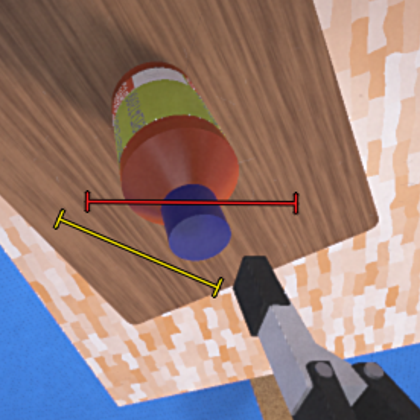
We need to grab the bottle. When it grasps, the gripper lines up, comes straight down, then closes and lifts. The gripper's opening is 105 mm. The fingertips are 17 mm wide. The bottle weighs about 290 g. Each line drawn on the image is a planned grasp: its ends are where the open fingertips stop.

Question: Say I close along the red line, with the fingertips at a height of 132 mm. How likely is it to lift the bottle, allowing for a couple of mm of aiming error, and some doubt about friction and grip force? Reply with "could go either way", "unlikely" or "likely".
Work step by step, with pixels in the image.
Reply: Open fingertips: [87, 201] and [295, 203]
Way in: clear.
The fingers overlap it by 24 mm from their tips.
Width at the pads: 27 mm
Once gripped, the pads press on it head-on.
Weight: about 290 g
Center of mass: [166, 141], 2 mm horizontally from the middle of where it's gripped
The pads can hold that.
Answer: likely
